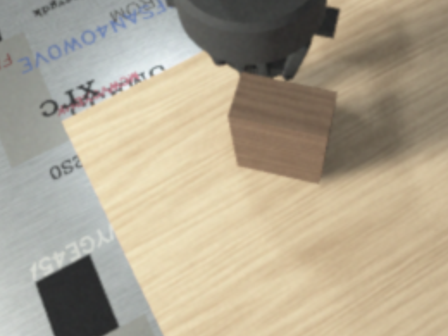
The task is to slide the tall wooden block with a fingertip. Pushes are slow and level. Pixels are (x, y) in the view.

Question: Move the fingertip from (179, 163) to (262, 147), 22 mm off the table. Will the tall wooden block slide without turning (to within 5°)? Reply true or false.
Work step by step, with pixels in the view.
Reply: In the view, it goes mostly right.
The center of mass is at (283, 132). Projected to the push's height, it's at (282, 143).
The push's line passes through the center of mass.
Pushing right, through the center of mass, slides it with almost no turn.
Answer: true
